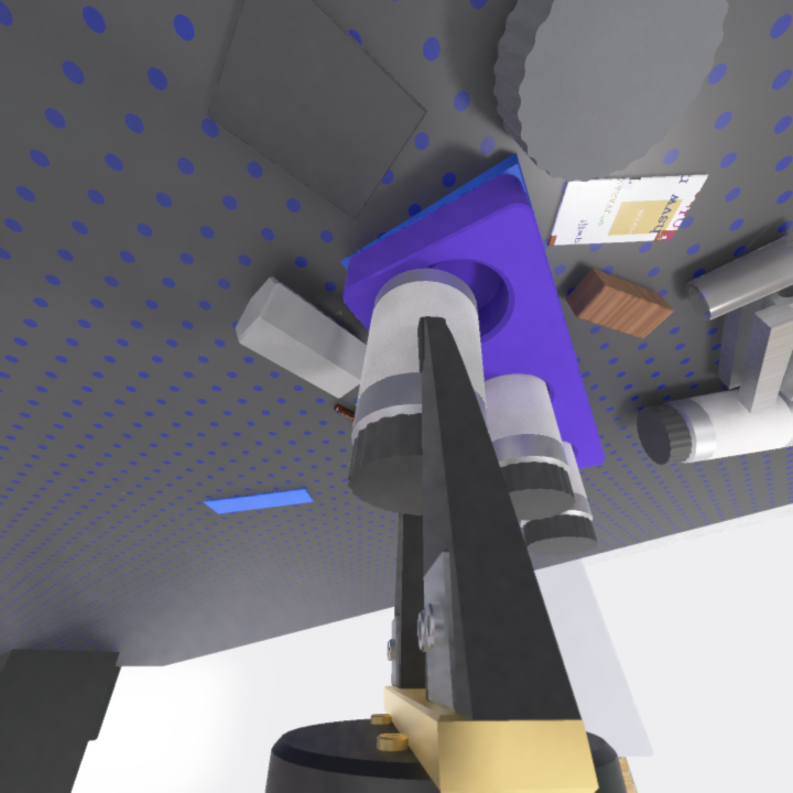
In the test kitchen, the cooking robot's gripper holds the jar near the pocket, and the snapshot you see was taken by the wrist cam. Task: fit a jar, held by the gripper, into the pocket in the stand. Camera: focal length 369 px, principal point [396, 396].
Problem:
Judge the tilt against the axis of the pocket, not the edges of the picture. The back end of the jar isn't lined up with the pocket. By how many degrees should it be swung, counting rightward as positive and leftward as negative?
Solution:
+3°
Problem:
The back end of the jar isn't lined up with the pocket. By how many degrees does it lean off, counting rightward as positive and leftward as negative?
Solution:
-3°
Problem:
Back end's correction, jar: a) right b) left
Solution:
a
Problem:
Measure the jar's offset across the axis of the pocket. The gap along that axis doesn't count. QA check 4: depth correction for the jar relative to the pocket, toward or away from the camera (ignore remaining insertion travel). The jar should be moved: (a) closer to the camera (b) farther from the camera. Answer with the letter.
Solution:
b
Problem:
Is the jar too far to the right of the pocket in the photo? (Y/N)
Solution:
N
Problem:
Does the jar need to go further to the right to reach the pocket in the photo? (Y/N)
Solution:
Y
